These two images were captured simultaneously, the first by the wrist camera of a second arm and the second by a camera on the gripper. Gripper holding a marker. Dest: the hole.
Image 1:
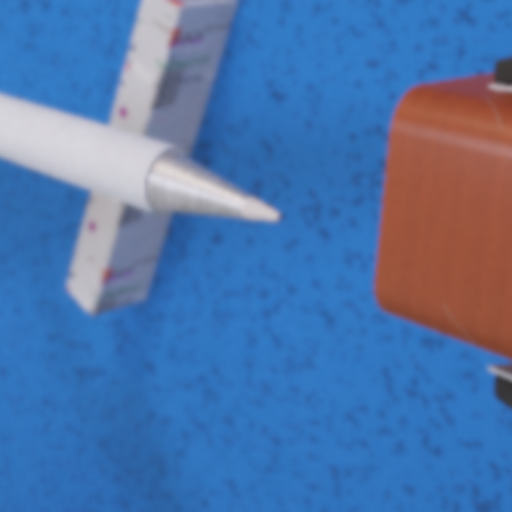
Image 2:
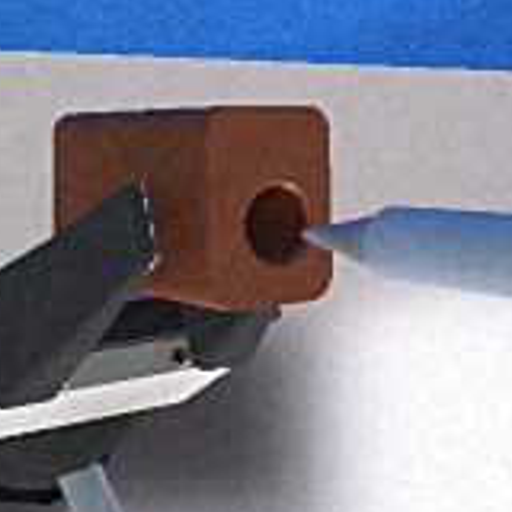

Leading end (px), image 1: [279, 217]
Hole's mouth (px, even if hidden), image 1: [449, 175]
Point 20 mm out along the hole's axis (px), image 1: [325, 143]
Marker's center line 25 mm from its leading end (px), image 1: [163, 179]
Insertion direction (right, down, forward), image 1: [0.66, 0.15, -0.74]
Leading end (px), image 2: [305, 234]
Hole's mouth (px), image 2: [278, 223]
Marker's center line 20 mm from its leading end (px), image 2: [378, 242]
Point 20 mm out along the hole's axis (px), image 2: [340, 229]
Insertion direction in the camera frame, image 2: [-0.57, 0.05, 0.82]
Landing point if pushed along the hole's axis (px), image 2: [221, 225]
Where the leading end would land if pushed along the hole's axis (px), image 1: [440, 271]
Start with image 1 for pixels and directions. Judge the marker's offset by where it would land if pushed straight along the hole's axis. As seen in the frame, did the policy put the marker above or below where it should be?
Below
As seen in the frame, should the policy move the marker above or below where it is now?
Above
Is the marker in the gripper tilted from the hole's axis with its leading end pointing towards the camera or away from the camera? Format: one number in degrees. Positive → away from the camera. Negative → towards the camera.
0
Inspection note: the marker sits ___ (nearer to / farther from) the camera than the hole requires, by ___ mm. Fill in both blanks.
Farther from, 4.7 mm
